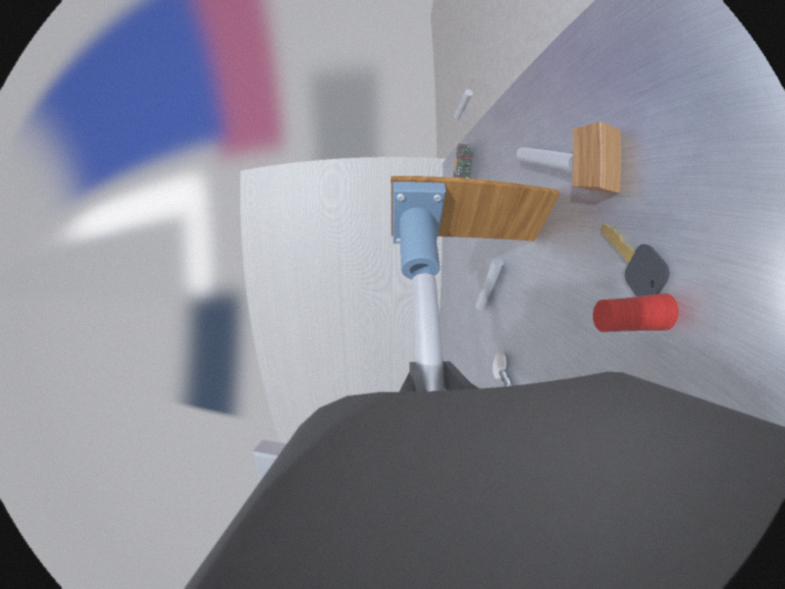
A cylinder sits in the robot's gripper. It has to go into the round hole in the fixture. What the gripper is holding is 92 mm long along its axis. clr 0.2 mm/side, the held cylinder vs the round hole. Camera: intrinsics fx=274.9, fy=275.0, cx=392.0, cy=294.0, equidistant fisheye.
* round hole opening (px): (420, 270)
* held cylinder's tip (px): (424, 280)
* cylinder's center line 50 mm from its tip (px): (429, 361)
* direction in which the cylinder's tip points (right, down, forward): [0.00, -0.86, 0.51]
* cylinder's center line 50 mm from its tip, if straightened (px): (429, 361)
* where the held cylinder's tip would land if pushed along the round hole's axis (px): (422, 259)
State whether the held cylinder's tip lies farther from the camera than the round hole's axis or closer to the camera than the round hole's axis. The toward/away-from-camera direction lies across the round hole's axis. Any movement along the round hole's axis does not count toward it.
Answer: closer
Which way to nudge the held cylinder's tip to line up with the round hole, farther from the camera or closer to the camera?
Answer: farther
